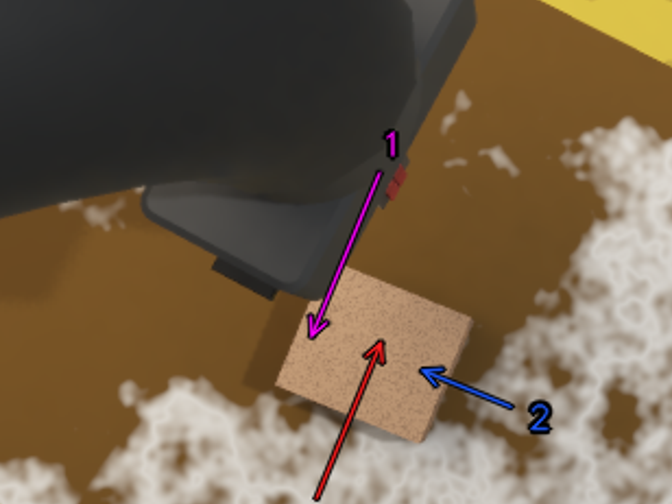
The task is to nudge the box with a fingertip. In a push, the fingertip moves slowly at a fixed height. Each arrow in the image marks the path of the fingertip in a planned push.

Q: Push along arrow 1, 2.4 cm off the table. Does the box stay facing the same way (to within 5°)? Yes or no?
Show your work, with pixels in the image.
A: The push goes from (379, 172) to (311, 335).
In the image, it goes mostly down.
The center of mass is at (377, 351).
The push's line passes left of the center of mass.
Pushing down, left of the center of mass, turns it counterclockwise.
Answer: No
